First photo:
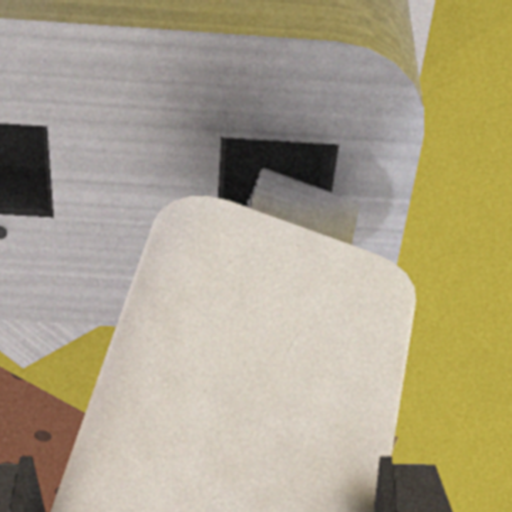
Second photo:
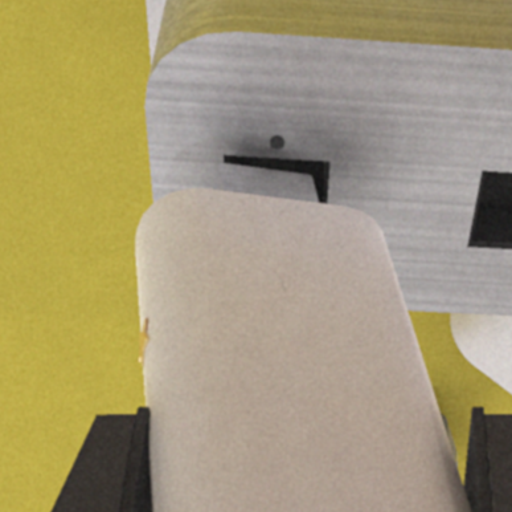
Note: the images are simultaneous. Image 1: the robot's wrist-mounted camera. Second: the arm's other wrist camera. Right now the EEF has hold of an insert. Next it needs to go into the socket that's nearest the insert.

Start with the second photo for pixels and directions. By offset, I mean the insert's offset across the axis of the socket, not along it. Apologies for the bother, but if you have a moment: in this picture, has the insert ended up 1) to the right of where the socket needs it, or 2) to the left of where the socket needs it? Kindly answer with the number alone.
2
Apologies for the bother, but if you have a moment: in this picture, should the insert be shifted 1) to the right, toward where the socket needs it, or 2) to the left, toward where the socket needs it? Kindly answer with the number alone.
1
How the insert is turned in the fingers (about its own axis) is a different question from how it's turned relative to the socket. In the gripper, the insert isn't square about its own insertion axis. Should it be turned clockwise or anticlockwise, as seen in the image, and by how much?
anticlockwise, 17°
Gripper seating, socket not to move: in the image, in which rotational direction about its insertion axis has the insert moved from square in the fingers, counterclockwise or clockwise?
Clockwise
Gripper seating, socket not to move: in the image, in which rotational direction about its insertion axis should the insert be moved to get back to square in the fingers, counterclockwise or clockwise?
Counterclockwise
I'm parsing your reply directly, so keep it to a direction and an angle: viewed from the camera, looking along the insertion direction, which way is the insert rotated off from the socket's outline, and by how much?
clockwise 13°
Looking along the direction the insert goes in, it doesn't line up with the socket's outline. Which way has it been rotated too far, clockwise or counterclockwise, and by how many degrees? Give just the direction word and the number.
clockwise 13
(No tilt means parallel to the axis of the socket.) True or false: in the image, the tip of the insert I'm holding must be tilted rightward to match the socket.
True
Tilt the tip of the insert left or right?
Right
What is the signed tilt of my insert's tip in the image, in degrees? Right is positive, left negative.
-10°
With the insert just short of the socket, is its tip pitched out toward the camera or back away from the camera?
Back away from the camera
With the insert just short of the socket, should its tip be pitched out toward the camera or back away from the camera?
Out toward the camera
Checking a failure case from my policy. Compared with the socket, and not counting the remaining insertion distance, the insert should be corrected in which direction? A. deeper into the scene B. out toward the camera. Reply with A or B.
A
